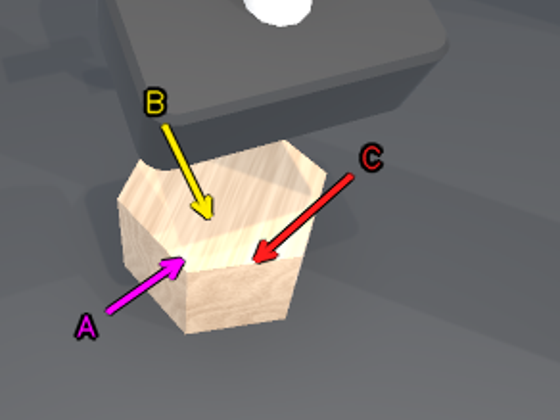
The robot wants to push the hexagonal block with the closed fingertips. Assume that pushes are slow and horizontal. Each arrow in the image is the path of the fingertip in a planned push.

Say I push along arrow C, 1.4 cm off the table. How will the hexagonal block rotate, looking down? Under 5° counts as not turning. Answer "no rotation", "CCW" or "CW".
CW
